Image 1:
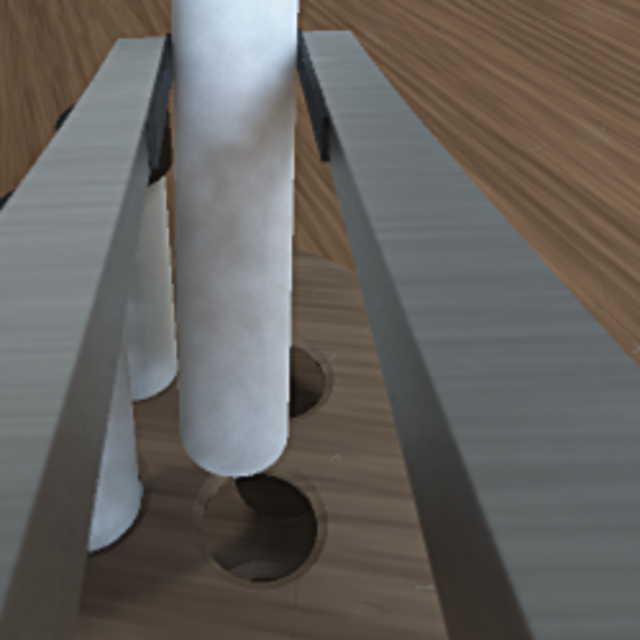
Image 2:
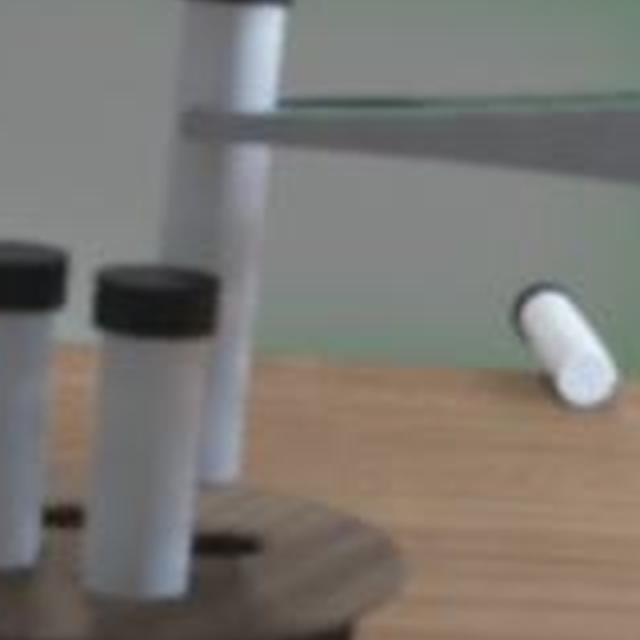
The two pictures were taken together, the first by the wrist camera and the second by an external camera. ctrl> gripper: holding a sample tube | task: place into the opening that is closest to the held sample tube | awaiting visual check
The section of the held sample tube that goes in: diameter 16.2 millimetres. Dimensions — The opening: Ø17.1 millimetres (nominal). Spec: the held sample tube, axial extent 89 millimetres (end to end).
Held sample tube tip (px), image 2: (186,478)
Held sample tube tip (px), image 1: (233,432)
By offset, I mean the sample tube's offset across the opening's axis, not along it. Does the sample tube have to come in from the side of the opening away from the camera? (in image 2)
No
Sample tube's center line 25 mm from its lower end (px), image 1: (233,289)
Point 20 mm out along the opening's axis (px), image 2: (222,425)
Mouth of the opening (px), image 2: (212,540)
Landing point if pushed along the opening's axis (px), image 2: (181,542)
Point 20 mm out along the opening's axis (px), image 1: (254,407)
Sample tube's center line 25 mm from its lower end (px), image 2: (200,331)
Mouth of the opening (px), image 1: (259,518)
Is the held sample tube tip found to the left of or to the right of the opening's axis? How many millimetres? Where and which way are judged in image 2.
5.2 mm left
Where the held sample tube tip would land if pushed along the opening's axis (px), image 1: (236,490)
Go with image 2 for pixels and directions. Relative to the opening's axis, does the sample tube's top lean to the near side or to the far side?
Far side
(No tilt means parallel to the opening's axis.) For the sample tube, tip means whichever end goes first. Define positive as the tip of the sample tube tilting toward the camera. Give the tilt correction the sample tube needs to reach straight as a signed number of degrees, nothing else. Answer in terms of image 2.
-2.3
